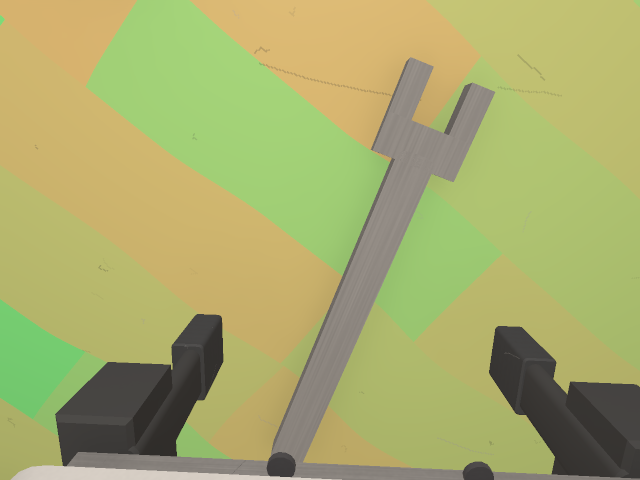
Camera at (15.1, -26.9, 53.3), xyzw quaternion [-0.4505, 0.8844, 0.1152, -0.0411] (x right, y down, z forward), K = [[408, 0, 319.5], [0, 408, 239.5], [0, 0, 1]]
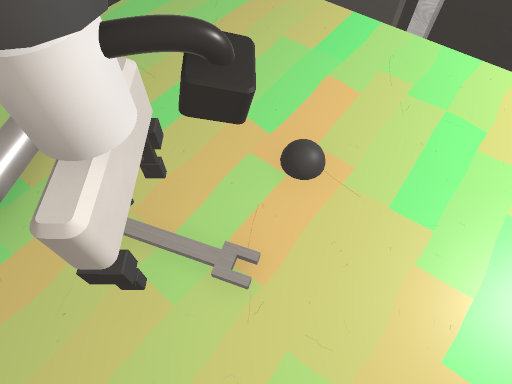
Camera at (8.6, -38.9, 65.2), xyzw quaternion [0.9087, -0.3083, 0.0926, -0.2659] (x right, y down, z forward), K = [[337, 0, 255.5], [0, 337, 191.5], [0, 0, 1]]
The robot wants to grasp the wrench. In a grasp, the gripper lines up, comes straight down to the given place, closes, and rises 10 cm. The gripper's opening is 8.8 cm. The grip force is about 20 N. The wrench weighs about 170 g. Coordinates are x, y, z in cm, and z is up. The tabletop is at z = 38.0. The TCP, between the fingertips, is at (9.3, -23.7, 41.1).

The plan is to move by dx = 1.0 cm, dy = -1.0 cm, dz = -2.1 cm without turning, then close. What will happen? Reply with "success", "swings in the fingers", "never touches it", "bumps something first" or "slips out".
never touches it

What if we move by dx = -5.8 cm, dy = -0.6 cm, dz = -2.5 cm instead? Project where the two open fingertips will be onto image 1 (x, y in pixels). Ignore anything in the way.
(338, 407) and (554, 417)

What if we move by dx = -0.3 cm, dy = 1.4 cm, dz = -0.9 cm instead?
(204, 355) and (450, 365)
